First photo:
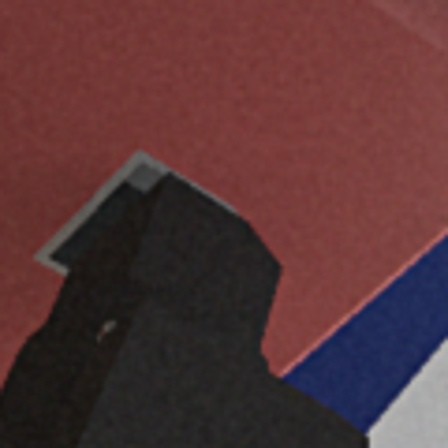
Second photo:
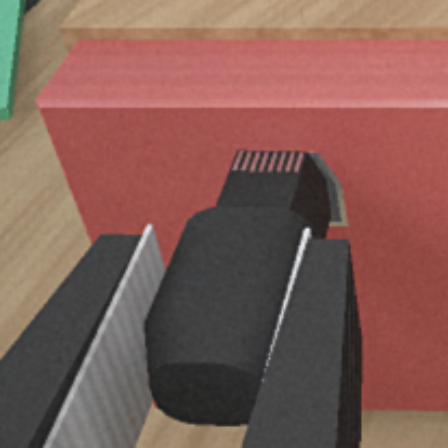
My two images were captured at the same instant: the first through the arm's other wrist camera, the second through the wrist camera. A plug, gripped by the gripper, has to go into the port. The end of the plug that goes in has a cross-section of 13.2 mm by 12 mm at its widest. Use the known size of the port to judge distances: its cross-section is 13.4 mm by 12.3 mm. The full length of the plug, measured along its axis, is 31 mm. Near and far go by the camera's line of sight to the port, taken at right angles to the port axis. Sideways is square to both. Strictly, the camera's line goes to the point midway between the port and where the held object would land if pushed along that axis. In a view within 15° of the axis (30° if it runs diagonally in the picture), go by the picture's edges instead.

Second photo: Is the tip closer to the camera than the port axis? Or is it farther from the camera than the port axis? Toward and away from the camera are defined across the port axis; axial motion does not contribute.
closer
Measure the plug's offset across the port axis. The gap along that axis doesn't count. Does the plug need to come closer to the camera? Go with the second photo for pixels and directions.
No.
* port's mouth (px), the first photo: [162, 250]
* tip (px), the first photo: [185, 256]
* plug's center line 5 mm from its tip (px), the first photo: [168, 304]
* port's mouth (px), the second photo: [287, 189]
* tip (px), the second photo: [278, 182]
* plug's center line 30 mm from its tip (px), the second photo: [211, 384]
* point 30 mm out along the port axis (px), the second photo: [222, 392]
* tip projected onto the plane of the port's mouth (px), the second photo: [279, 181]
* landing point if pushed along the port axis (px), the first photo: [185, 254]
